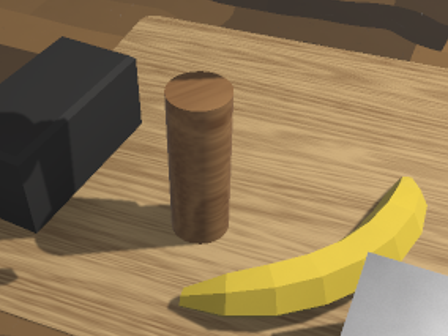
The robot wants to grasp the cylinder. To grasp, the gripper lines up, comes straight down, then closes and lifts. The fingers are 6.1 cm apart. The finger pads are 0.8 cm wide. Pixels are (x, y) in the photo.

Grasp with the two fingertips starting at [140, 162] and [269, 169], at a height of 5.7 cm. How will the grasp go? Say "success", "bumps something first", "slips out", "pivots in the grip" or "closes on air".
slips out
